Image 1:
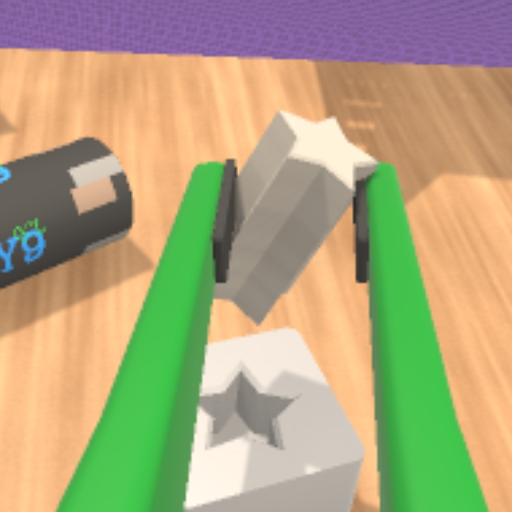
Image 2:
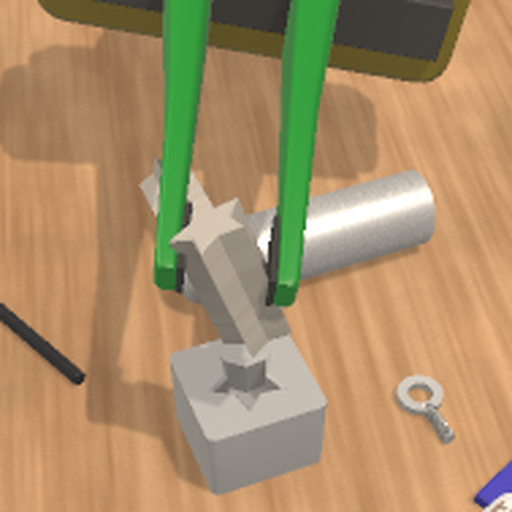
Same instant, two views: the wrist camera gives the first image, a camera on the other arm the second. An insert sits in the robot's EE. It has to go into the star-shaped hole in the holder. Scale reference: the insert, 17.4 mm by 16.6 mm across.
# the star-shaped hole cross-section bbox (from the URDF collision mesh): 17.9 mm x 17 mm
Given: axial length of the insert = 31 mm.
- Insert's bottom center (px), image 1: (236, 282)
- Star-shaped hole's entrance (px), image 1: (242, 407)
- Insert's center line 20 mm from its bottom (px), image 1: (293, 198)
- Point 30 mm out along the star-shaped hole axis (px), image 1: (261, 272)
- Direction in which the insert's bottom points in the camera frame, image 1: [-0.48, 0.73, 0.49]
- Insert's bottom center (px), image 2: (260, 331)
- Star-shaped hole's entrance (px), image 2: (246, 379)
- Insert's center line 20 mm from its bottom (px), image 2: (228, 265)
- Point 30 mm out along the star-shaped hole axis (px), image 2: (245, 292)
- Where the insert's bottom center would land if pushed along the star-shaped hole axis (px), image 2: (260, 395)
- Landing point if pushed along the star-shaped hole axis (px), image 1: (224, 382)
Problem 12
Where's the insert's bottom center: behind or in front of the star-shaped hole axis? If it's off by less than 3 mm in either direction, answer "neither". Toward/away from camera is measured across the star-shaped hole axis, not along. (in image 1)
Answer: Behind
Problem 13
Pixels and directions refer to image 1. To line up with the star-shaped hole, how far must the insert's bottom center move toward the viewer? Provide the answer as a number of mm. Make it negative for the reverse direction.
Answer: 5.2
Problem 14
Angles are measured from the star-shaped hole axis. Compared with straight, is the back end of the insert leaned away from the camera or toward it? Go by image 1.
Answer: Toward the camera
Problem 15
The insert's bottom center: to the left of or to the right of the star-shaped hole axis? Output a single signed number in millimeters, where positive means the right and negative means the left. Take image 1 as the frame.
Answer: -3.8
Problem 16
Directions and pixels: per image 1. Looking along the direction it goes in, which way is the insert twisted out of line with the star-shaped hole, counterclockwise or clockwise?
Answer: It's twisted 13° clockwise out of line.
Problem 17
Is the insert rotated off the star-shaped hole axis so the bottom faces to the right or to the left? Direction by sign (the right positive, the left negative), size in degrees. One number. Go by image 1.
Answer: -21
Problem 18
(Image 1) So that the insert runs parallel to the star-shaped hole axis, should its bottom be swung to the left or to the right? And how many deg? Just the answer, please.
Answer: 21° right
